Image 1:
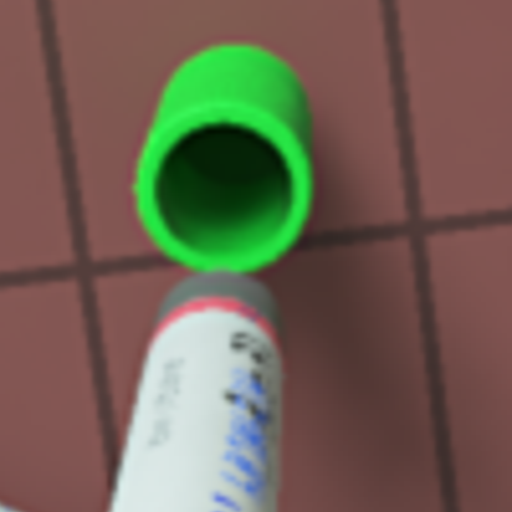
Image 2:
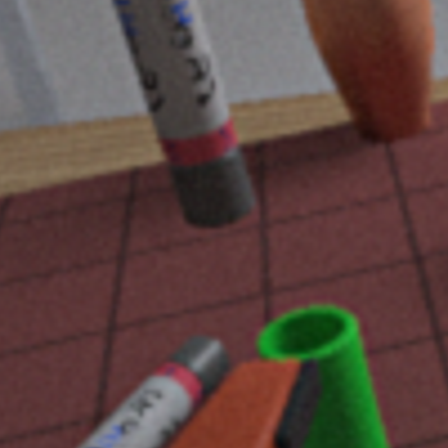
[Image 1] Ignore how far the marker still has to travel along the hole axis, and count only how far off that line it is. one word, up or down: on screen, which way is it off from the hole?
down

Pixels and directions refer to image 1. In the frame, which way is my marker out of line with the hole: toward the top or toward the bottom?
bottom

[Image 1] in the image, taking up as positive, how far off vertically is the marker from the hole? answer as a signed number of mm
-9 mm
